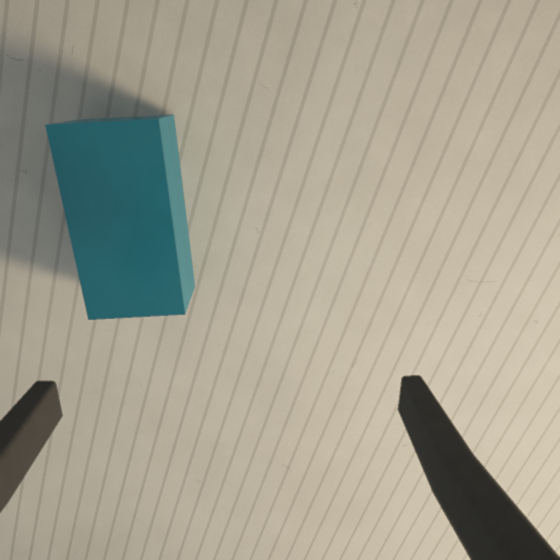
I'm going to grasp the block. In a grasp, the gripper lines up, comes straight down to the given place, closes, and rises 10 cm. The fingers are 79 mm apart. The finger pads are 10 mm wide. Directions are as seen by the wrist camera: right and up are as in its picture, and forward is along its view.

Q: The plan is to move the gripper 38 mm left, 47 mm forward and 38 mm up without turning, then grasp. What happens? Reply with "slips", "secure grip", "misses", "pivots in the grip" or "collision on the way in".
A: secure grip

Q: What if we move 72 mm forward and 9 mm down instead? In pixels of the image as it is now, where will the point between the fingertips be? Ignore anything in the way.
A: (250, 374)

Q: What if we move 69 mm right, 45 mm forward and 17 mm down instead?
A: (454, 415)

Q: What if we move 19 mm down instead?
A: (231, 479)

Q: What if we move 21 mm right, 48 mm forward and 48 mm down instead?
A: (308, 506)
